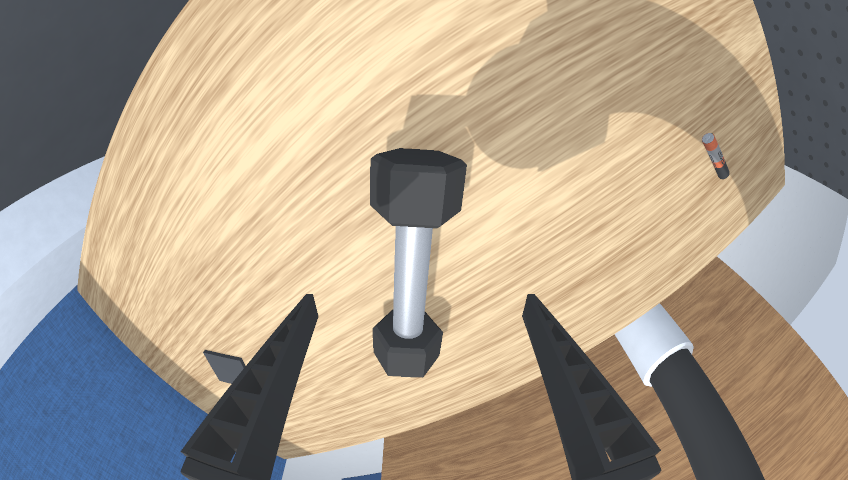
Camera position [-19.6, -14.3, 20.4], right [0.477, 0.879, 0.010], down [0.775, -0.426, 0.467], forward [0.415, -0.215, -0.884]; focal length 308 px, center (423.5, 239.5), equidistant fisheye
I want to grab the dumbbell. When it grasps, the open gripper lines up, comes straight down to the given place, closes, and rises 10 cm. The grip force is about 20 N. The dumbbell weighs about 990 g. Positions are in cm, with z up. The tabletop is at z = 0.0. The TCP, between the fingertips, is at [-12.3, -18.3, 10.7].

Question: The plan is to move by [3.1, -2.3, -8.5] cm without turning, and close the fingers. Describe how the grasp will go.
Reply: It's held firmly, and lifts cleanly.

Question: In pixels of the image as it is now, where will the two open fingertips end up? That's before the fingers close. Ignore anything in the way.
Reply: [350, 271] and [475, 271]

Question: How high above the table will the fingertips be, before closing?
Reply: 2.2 cm
